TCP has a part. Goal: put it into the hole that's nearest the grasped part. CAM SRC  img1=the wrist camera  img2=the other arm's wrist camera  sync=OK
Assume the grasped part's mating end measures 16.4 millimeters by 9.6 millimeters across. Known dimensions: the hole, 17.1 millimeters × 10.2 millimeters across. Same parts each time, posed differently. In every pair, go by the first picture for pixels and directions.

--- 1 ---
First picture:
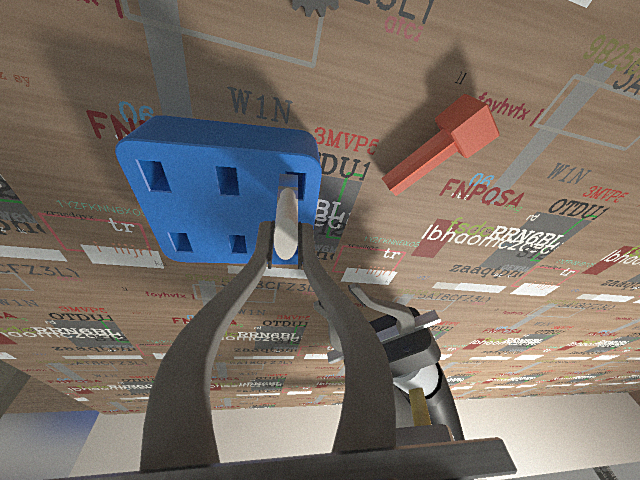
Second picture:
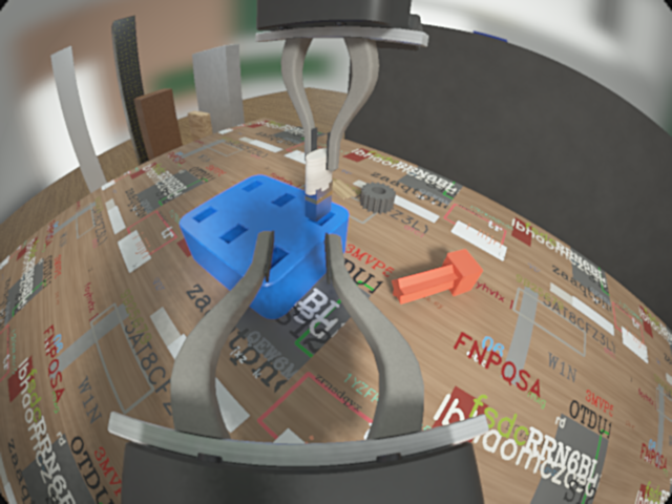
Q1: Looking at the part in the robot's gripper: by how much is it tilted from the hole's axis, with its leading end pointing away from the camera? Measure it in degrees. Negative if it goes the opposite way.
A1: 2
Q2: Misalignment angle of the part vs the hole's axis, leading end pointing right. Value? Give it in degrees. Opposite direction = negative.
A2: 0
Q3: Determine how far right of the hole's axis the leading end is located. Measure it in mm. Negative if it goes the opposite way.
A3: -3.8
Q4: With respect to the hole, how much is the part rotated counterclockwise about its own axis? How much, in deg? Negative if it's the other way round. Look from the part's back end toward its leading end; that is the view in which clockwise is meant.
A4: 0
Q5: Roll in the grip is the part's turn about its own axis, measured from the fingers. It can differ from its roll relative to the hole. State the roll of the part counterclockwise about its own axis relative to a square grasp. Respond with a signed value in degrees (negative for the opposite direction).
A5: 0
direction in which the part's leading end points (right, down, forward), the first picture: [-0.08, -0.68, 0.73]
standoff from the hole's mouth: 0.4 mm

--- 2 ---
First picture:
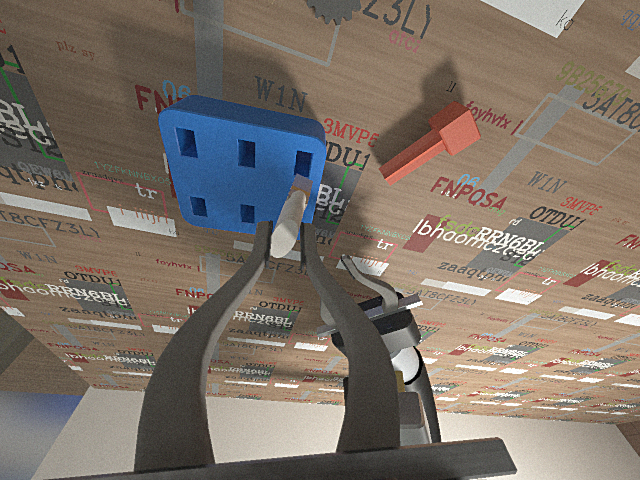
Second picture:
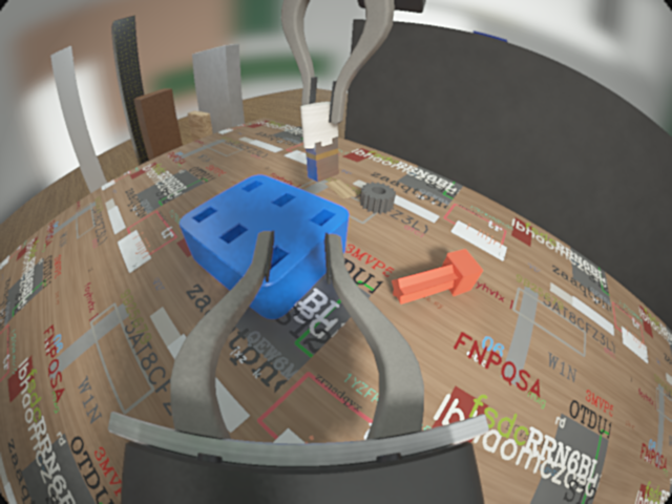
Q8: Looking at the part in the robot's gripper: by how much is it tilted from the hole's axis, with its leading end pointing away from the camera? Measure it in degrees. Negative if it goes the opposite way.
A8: 1
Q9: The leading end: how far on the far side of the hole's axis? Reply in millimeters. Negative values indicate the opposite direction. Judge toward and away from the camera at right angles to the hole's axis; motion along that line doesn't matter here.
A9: 0.0
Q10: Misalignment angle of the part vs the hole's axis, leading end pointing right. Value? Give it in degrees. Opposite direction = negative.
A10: 6
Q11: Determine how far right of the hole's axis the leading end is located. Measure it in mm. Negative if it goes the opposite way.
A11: -0.3
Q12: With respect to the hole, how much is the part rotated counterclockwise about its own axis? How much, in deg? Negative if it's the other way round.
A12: -14
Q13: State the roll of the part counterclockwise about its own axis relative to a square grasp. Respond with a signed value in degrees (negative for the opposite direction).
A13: -18
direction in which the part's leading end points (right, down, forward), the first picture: [0.09, -0.66, 0.75]
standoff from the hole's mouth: 30.6 mm

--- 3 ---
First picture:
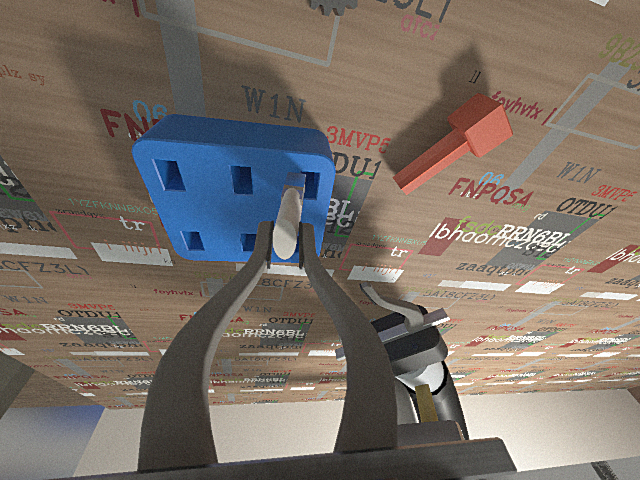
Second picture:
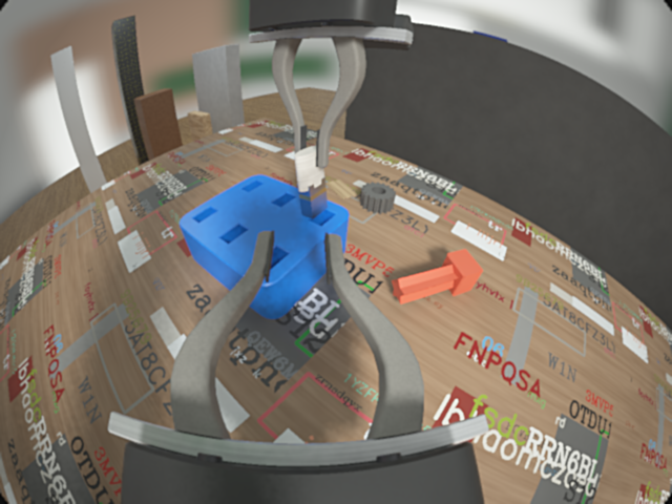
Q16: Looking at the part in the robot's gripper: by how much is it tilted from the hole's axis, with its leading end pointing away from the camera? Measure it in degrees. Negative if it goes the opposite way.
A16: 1
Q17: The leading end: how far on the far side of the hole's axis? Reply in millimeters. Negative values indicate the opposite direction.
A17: -1.0
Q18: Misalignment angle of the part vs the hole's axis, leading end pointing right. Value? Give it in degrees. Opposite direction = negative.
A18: 7
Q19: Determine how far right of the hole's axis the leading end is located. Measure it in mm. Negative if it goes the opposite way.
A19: -6.8
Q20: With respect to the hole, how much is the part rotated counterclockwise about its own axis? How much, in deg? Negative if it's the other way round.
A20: 0
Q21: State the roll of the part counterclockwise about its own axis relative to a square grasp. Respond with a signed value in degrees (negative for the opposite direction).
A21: 0
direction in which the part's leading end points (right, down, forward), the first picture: [0.04, -0.70, 0.72]
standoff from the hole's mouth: 0.7 mm
